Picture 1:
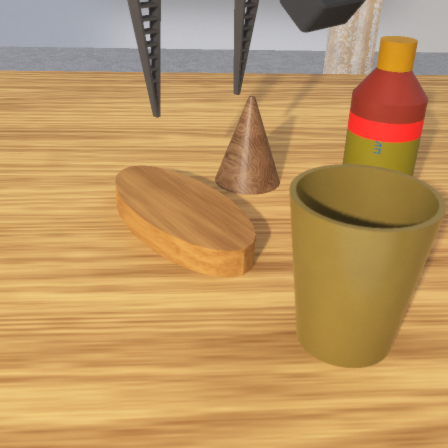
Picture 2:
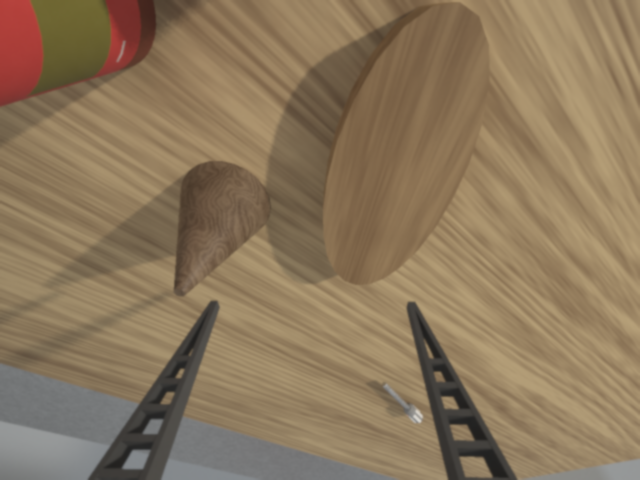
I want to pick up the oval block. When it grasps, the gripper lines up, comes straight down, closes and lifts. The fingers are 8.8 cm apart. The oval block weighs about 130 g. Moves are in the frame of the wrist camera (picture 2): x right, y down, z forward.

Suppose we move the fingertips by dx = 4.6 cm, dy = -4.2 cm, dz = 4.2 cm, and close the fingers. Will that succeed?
No.

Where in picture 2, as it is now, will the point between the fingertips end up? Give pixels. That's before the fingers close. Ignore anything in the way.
(388, 220)

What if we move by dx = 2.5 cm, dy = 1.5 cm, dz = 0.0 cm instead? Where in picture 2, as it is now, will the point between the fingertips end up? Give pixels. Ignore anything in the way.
(365, 336)

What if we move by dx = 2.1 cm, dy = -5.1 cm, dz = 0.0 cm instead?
(356, 194)

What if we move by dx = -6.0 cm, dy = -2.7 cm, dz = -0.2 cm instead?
(182, 245)

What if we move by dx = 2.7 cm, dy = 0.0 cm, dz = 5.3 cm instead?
(356, 286)

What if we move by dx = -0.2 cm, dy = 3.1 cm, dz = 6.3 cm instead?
(311, 329)

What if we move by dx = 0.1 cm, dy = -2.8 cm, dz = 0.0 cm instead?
(313, 243)

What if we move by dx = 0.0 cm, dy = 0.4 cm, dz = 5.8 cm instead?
(314, 291)

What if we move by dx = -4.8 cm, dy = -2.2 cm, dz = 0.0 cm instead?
(208, 256)
